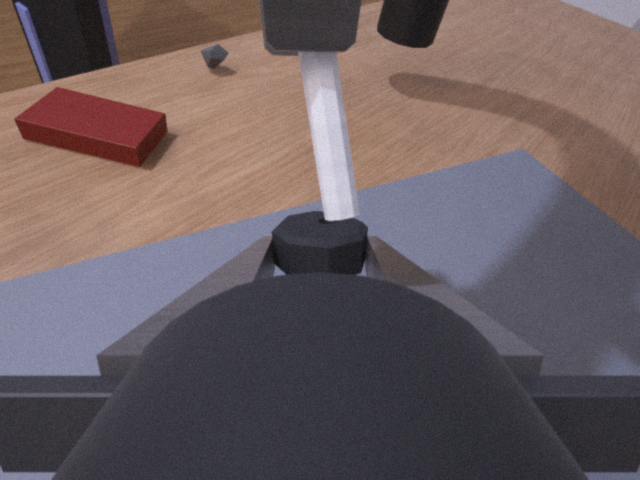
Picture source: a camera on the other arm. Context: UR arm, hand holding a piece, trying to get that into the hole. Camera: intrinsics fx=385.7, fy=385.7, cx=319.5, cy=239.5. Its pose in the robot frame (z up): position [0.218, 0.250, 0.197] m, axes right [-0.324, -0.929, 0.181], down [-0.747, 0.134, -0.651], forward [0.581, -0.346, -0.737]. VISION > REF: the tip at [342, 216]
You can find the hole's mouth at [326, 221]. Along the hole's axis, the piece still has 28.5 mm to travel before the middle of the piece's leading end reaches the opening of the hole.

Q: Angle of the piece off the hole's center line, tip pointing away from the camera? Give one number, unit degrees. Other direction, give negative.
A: -10.6

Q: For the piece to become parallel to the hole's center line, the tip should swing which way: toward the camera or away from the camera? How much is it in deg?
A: 10.6° away

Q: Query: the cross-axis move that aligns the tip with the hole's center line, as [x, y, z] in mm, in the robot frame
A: [64.8, -27.5, -34.7]

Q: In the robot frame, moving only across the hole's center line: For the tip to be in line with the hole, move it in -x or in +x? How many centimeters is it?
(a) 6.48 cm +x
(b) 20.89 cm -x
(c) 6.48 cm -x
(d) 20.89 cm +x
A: a

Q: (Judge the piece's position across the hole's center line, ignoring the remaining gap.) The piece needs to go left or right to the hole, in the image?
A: Left

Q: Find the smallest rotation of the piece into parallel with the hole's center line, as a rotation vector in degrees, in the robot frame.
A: [4, -14, -2]

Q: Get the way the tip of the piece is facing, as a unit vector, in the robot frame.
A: [-0.66, -0.09, -0.74]

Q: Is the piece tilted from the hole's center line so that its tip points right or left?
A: Right

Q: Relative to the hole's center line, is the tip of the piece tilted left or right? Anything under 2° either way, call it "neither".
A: Right

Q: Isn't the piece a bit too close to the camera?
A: Yes

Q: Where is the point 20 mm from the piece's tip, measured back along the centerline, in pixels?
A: [327, 121]

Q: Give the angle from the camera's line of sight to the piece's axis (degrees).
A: 81.8

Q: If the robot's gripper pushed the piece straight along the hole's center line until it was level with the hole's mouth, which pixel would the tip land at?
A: [339, 327]

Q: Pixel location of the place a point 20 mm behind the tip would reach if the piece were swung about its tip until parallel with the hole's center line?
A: [345, 120]
